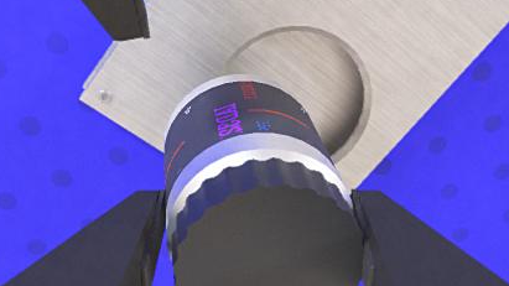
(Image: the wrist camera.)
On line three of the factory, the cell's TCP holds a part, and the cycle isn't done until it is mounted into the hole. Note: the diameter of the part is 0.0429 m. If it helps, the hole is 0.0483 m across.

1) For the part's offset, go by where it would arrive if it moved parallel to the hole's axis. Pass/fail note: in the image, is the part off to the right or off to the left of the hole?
Off to the left

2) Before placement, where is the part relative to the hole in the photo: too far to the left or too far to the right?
It's too far to the left.
